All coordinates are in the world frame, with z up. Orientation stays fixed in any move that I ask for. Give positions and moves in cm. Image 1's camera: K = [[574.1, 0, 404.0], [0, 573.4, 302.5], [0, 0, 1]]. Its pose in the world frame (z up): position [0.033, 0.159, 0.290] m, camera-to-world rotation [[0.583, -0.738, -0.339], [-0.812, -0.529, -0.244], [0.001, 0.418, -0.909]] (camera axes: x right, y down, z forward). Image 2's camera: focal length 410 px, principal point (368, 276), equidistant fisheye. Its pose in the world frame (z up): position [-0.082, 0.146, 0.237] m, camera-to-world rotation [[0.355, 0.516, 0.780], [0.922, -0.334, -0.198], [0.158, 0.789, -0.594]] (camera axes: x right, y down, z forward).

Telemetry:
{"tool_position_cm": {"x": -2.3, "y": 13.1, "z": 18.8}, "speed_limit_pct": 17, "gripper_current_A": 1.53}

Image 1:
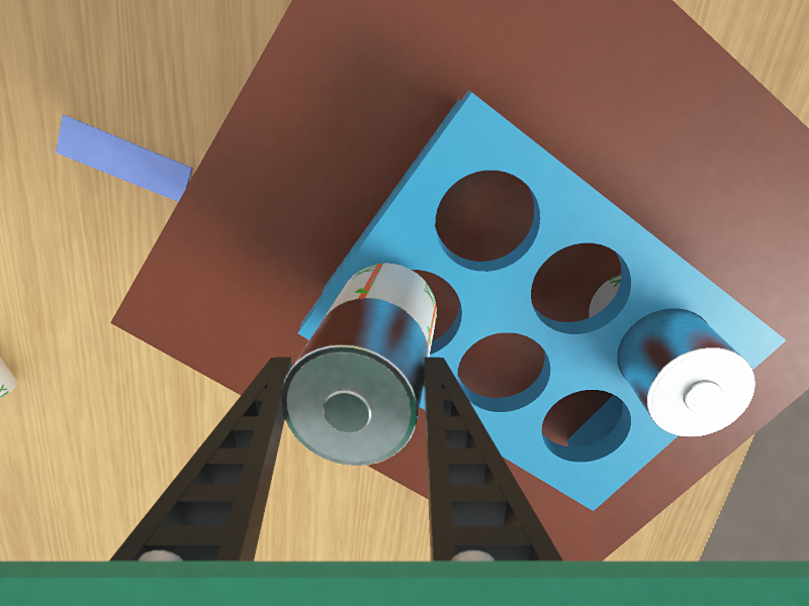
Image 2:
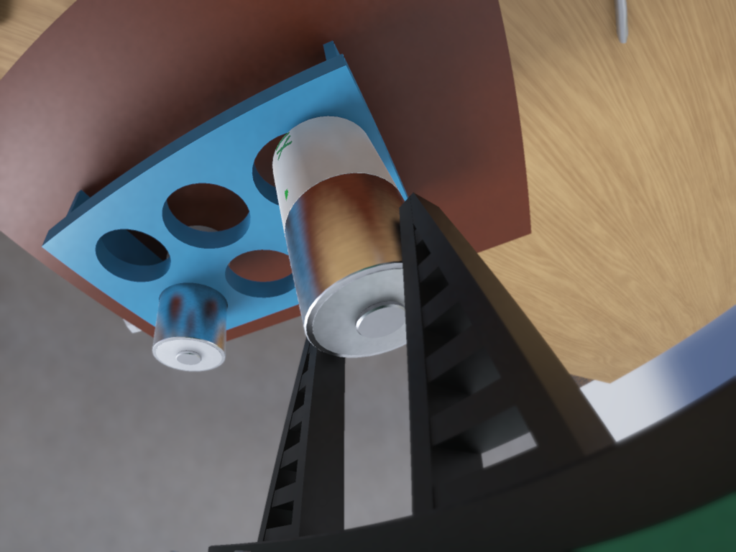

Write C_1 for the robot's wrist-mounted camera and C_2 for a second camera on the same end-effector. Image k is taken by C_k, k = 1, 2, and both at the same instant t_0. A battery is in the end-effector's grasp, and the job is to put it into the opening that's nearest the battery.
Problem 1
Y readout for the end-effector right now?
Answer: 13.1 cm
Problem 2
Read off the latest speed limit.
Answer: 17%
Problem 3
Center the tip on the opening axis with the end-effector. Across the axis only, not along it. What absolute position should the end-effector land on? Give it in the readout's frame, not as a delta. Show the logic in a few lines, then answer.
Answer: Now at {"x": -2.3, "y": 13.1, "z": 18.8}
Move by {"x": 0.2, "y": -0.7, "z": 0.0}
x: -2.3 + 0.2 = -2.1
y: 13.1 - 0.7 = 12.4
z: 18.8 + 0.0 = 18.8
Answer: {"x": -2.1, "y": 12.4, "z": 18.8}
